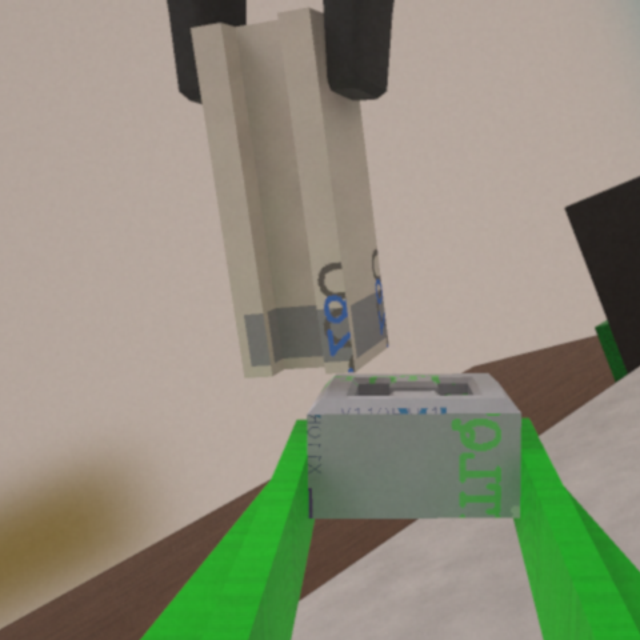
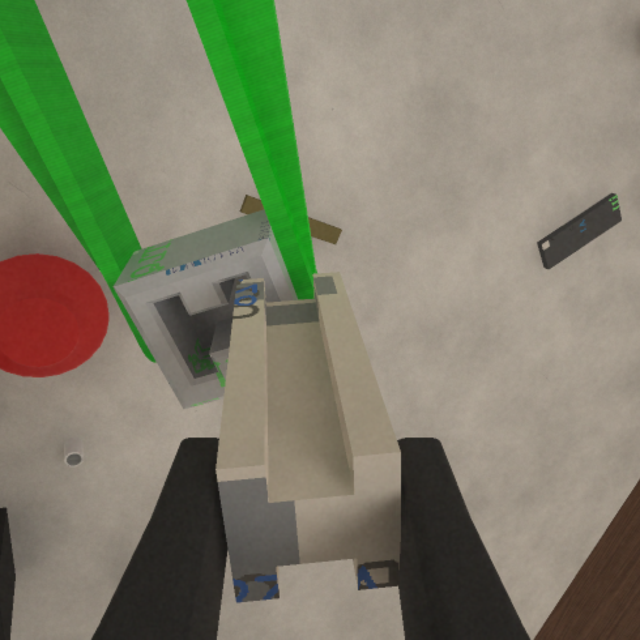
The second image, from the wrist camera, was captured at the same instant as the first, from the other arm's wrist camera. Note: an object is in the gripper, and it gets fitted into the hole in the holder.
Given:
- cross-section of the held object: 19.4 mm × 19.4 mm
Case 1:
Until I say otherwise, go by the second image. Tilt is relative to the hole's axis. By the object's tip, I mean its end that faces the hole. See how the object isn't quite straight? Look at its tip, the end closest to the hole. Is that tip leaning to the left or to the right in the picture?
Left

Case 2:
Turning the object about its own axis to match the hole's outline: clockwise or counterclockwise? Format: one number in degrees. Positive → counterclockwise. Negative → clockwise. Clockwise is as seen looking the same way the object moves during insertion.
+16

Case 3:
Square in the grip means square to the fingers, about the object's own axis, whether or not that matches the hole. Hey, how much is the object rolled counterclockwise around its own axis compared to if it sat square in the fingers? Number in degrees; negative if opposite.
+3

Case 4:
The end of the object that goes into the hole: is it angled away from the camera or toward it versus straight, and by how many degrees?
Away from the camera, 7°

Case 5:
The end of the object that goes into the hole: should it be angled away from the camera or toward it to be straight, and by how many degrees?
Toward the camera, 7°

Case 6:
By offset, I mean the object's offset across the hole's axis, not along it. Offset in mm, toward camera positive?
7.6 mm

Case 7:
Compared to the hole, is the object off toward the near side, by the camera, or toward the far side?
Toward the near side, 7.6 mm.
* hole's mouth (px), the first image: (413,385)
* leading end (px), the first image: (319,361)
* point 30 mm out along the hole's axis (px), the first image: (413,209)
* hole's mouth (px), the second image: (217,332)
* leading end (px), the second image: (292,322)
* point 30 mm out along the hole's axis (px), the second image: (193,431)
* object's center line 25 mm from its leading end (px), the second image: (299,389)
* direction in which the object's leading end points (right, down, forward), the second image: [-0.07, -0.40, 0.91]
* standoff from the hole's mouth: 4.2 mm
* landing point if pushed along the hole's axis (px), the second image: (292,311)
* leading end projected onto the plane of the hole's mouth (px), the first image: (320,386)
